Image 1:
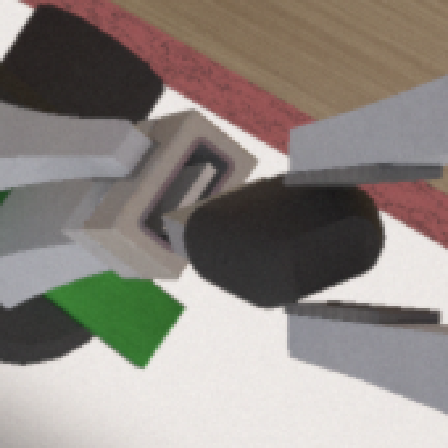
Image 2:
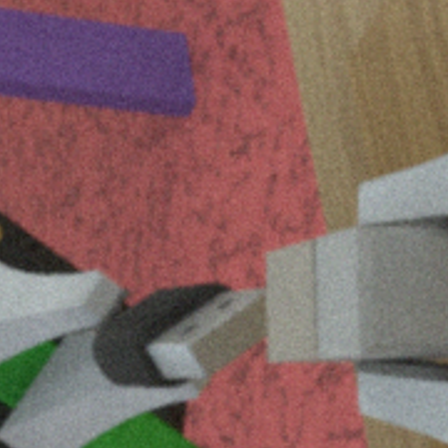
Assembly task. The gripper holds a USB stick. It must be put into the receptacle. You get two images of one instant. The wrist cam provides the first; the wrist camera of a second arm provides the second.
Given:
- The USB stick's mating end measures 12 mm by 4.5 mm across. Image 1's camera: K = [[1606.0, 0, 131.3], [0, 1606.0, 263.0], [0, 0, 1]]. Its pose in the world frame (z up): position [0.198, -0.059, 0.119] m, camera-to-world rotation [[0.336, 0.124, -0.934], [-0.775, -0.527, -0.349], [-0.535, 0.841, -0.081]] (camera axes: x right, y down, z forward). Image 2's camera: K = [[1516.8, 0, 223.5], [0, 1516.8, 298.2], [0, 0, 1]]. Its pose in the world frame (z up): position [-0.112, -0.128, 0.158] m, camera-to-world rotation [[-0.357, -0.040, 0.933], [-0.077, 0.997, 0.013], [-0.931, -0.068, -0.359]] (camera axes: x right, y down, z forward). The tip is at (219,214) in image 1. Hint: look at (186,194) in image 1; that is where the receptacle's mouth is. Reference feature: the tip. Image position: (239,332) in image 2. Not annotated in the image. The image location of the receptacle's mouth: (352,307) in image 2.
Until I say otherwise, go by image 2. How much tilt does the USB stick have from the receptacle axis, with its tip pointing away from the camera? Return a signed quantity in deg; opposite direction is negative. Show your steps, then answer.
Tip at (239,332)
30 mm back along its center line: (137,337)
If it were straight, that would be at (167,343)
The difference has a component of 29.3 px nearer to the camera
At about 7.54 px/mm, that's 29.3 / 7.54 = 3.9 mm
Its tail end leans asin(3.9 / 30) = 7° that way, so its tip points further from the camera
Final answer: 7
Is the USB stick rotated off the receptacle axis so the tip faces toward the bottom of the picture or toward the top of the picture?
down
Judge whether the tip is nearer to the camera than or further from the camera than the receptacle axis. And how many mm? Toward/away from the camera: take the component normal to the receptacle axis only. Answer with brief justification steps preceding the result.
Image 2: tip at (239,332), receptacle at (352,307)
Image 1: tip at (219,214), receptacle at (186,194)
Let g be the gap along the axis, d the offset away from image 2's camera, and s the offset downward in image 2
s ≈ 0.7 mm
In image 2 it looks 12.8 mm out along the axis: 0.38 g - 0.92 d + 0.01 s = 12.8
In image 1 it looks 3.3 mm out along the axis: 0.33 g + 0.72 d - 0.61 s = 3.3
Solving: g = 21.9 mm, d = -4.9 mm
Final answer: 4.9 mm nearer
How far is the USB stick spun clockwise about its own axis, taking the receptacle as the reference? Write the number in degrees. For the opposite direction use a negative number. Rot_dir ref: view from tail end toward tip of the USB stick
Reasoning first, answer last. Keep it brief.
Across its tip, its midline runs from (228,315) to (249,349)
Matched to the receptacle, that would run from (238,312) to (239,353)
So it's rolled about 33° clockwise
Final answer: 33
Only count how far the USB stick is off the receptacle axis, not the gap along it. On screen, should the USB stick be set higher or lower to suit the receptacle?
higher
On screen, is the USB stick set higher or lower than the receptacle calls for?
lower
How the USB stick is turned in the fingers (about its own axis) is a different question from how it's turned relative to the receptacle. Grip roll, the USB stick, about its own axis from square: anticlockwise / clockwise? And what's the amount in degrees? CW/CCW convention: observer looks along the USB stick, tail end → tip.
21° anticlockwise
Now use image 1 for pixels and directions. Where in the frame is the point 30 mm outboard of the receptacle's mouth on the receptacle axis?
(283,185)
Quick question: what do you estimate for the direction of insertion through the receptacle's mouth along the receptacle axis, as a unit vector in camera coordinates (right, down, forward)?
[-0.29, -0.01, 0.96]
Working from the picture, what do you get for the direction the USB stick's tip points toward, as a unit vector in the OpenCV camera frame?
[-0.23, -0.13, 0.96]
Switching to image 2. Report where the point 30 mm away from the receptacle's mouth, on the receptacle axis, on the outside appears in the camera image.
(255,323)
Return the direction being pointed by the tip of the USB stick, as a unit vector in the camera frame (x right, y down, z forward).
[0.42, -0.04, -0.91]
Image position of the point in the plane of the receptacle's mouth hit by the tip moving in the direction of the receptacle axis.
(308,322)
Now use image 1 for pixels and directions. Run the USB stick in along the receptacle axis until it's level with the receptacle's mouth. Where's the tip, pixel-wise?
(155,218)
